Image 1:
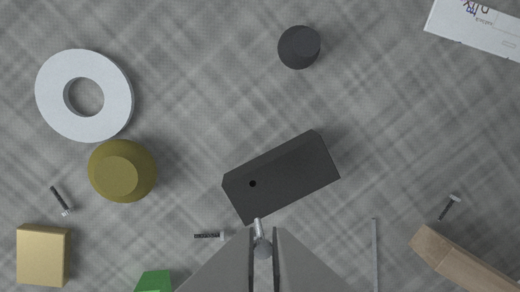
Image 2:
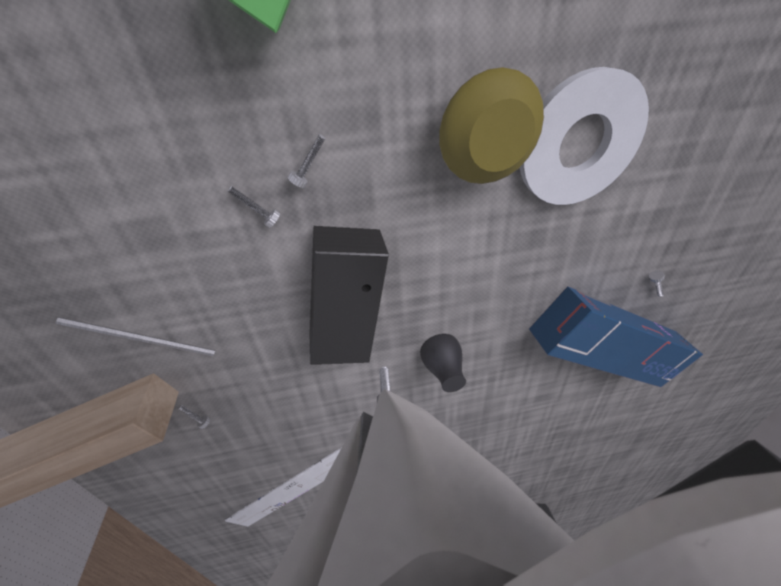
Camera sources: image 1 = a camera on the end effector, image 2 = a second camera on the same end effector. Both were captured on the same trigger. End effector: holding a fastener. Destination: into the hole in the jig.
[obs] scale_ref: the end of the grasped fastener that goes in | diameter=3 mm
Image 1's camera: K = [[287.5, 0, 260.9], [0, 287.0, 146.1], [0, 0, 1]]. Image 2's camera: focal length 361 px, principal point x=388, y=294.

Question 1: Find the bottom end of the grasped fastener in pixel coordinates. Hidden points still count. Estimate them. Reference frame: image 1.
x=257, y=220
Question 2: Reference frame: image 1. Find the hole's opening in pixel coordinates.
x=252, y=183
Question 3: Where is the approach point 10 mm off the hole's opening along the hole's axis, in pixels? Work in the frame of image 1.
x=253, y=190
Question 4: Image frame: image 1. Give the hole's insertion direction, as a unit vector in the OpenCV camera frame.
[-0.06, -0.22, 0.97]
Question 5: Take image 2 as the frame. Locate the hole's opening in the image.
x=366, y=288
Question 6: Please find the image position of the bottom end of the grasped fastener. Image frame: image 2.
x=383, y=369
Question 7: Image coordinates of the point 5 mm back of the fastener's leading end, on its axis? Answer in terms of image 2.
x=384, y=381
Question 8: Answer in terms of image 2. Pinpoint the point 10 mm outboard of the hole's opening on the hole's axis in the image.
x=370, y=303
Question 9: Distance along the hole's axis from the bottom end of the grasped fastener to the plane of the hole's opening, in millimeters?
44.0 mm
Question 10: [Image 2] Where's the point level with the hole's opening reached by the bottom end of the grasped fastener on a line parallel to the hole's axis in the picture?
x=365, y=288
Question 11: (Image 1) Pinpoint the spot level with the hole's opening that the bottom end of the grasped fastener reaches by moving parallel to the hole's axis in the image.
x=253, y=184
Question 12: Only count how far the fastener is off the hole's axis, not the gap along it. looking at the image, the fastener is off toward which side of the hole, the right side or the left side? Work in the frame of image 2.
the left side
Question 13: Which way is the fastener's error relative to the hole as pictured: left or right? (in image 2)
Left
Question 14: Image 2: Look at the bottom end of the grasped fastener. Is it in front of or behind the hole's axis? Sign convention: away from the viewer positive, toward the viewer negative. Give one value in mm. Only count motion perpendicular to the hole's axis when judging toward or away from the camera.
0.2
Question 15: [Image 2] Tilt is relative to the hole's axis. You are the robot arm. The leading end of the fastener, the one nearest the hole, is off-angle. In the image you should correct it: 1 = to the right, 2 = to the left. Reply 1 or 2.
2
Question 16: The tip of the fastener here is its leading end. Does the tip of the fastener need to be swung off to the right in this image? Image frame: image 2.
No.
